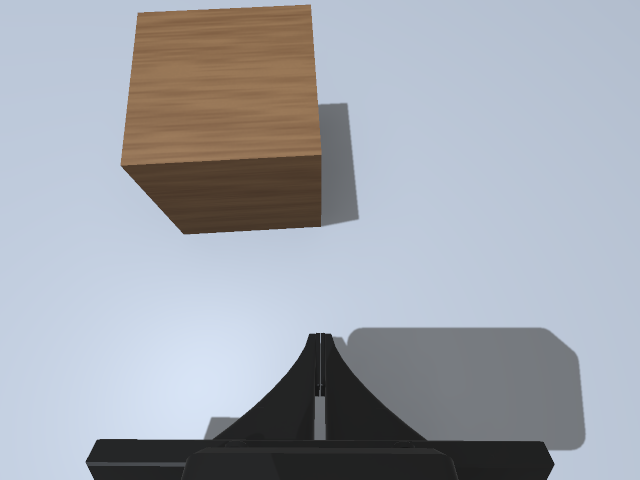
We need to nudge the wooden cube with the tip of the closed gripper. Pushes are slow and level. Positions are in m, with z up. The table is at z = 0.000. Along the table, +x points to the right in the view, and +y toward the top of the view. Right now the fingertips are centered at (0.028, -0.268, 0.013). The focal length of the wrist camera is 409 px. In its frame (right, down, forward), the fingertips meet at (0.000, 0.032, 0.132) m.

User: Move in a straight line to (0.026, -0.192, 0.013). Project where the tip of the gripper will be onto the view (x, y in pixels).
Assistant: (315, 135)

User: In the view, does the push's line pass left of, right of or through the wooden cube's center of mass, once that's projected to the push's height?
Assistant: Right of it

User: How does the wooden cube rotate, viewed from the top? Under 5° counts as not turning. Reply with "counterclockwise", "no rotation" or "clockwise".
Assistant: counterclockwise

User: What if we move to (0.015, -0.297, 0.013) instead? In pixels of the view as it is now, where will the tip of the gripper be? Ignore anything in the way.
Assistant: (280, 438)

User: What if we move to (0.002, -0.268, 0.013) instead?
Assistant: (243, 338)
